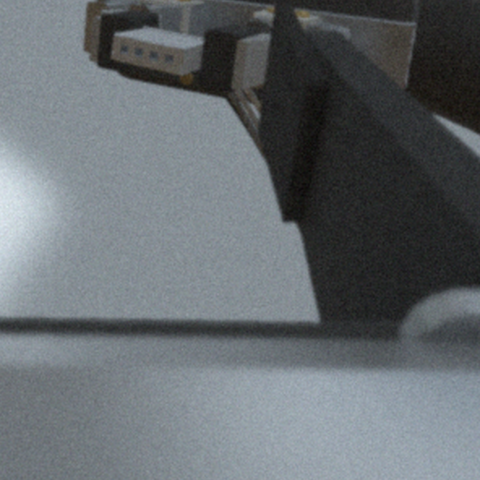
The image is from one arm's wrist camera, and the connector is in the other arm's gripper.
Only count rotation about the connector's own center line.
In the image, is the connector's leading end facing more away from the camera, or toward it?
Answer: toward

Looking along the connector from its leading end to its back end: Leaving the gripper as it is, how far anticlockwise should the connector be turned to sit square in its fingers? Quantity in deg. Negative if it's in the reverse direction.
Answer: 2

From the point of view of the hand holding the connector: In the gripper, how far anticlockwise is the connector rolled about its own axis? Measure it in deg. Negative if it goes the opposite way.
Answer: 2
